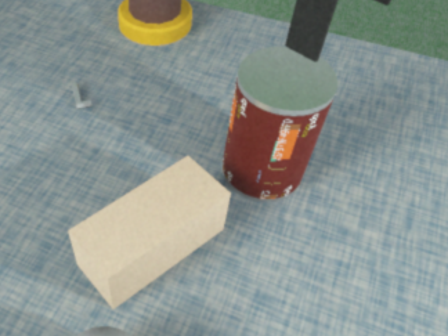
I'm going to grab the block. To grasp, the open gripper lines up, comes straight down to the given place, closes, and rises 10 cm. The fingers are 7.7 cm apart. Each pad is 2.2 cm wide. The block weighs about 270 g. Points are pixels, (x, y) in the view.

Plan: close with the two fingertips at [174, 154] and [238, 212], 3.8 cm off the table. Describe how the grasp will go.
It's held firmly, and lifts cleanly.
